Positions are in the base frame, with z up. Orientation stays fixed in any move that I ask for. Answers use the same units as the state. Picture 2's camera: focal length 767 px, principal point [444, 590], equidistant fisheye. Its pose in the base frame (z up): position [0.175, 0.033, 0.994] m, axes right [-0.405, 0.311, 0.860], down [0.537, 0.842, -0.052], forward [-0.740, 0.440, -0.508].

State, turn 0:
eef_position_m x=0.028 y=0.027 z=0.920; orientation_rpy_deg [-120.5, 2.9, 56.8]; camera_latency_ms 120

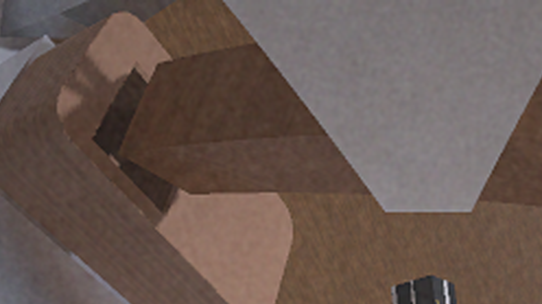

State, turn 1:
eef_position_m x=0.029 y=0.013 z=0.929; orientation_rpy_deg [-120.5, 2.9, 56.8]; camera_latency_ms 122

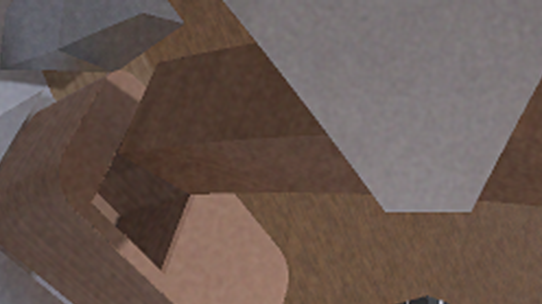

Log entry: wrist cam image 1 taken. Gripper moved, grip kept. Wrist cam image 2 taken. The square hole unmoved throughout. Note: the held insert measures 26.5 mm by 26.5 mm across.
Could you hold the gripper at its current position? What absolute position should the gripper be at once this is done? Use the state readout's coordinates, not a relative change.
x=0.029 y=0.013 z=0.929

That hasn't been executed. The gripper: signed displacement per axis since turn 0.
x=0.001 y=-0.014 z=0.009

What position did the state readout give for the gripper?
x=0.029 y=0.013 z=0.929
